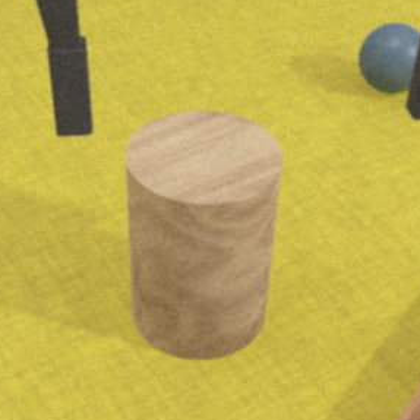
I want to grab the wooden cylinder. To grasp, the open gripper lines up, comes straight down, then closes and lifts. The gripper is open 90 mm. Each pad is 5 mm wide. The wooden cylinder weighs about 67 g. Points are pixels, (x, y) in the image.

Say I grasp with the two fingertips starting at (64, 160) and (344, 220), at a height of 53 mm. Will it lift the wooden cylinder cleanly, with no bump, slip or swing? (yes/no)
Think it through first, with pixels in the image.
Way in: clear.
The fingers overlap it by 14 mm from their tips.
Width at the pads: 45 mm
Once gripped, the pads press on it head-on.
Weight: about 67 g
Center of mass: (201, 236), 1 mm horizontally from the middle of where it's gripped
The pads can hold that.
Answer: yes
